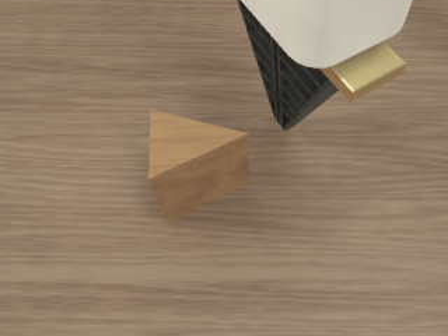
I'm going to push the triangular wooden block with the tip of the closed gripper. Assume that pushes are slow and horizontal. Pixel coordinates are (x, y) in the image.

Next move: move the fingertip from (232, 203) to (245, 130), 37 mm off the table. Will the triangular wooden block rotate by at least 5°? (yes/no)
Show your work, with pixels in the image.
In the image, it goes mostly up.
The center of mass is at (188, 165). Projected to the push's height, it's at (184, 146).
The push's line passes right of the center of mass.
Pushing up, right of the center of mass, turns it counterclockwise.
Answer: yes
